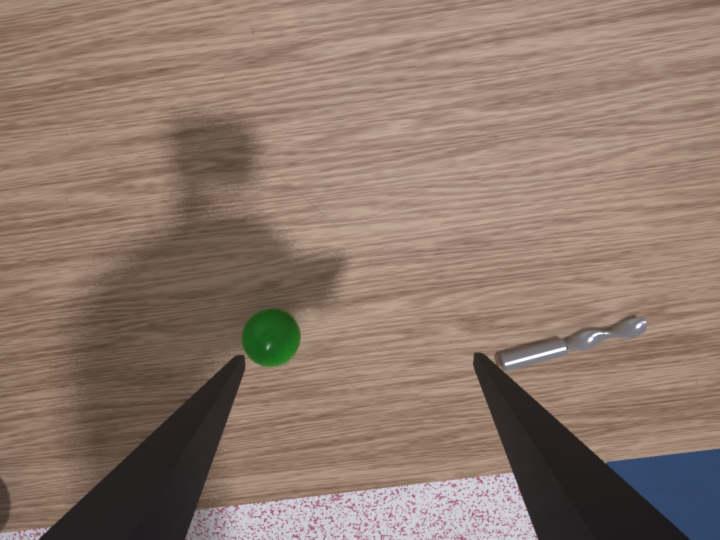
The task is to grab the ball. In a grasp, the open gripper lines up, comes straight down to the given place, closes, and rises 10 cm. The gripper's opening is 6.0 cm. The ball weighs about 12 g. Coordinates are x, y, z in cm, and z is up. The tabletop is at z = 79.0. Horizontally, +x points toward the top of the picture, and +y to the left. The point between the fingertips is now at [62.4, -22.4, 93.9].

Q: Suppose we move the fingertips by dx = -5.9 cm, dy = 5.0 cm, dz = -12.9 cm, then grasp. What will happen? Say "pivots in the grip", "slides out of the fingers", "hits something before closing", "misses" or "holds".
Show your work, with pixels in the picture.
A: Open fingertips: [218, 338] and [324, 337]
Their height above the table: 2.0 cm
Way in: clear.
The fingers overlap it by 1.4 cm from their tips.
Width at the pads: 3.2 cm
Once gripped, the pads press on it about 10° from head-on.
Weight: about 12 g
Center of mass: [271, 337], 0.2 cm horizontally from the middle of where it's gripped
The pads can hold that.
Answer: holds

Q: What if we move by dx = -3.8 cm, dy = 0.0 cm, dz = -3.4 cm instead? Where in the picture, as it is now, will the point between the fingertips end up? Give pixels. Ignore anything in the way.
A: [359, 405]

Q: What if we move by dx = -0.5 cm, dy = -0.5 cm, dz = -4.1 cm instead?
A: [373, 312]

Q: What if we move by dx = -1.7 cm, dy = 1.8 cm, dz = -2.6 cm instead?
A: [304, 366]

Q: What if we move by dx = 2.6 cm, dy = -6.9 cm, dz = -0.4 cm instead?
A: [630, 260]
